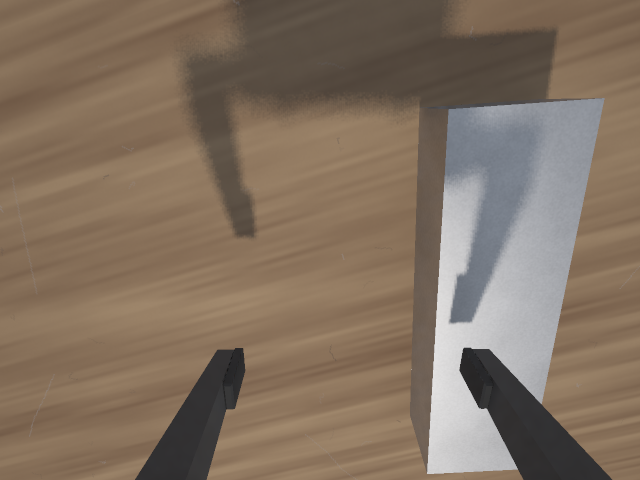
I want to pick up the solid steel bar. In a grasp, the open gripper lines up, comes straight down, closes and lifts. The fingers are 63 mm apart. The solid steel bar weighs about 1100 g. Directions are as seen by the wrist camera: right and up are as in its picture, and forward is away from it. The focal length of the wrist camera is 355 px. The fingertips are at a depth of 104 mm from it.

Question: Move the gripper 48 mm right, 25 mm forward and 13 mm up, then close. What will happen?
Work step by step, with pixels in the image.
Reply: Open fingertips: (391, 300) and (565, 299)
Their height above the table: 13 mm
Way in: clear.
The fingers overlap it by 15 mm from their tips.
Width at the pads: 39 mm
Once gripped, the pads press on it head-on.
Weight: about 1100 g
Center of mass: (478, 303), 2 mm horizontally from the middle of where it's gripped
The pads can hold that.
Answer: It's held firmly, and lifts cleanly.
